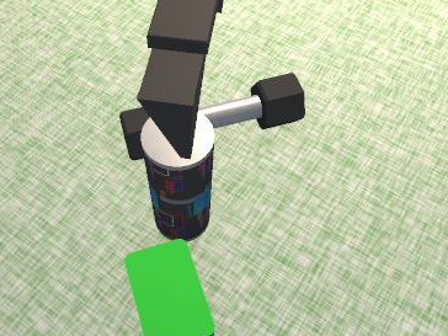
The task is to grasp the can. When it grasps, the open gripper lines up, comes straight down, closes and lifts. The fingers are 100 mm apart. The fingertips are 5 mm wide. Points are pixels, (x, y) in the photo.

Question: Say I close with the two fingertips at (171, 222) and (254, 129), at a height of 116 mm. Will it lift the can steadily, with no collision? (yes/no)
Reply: no
